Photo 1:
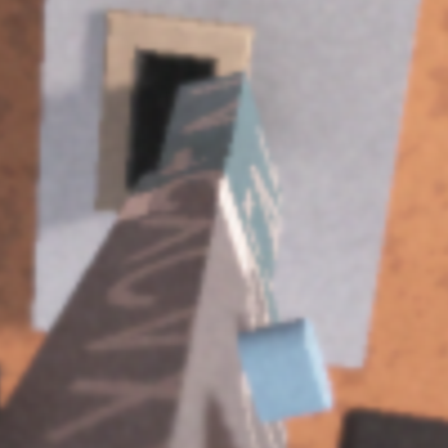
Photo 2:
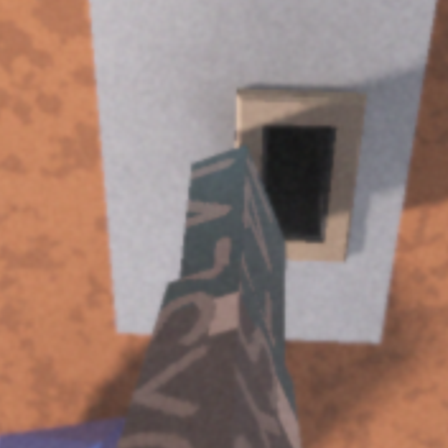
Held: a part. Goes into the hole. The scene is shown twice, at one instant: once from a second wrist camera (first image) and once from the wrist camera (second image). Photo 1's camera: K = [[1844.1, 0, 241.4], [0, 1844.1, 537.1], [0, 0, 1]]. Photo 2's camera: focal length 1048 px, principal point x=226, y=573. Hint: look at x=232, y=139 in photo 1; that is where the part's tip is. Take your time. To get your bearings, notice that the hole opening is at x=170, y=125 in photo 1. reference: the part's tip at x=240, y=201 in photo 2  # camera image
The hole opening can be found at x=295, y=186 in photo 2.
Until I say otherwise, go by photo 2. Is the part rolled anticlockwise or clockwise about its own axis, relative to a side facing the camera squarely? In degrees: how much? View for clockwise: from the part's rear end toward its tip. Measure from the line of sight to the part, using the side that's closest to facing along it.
Anticlockwise, 23.3°
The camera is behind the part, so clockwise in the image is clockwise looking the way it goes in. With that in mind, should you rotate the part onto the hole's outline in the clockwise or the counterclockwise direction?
Rotate it in the clockwise direction.
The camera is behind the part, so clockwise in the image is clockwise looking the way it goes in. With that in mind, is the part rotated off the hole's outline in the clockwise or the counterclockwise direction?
It's rotated off in the counterclockwise direction.
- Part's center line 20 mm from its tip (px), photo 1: x=214, y=240
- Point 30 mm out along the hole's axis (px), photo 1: x=130, y=281
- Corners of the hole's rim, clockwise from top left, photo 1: x=139, y=54, x=211, y=63, x=199, y=193, x=130, y=185
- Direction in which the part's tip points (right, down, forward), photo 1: [0.07, -0.57, 0.82]
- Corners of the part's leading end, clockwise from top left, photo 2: x=194, y=162, x=246, y=144, x=283, y=238, x=234, y=253
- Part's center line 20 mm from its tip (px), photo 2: x=233, y=326
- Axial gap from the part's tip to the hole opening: 2.5 mm
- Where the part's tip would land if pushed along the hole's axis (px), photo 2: x=241, y=188
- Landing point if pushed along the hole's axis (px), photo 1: x=234, y=128
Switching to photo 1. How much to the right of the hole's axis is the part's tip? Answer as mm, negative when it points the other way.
5.6
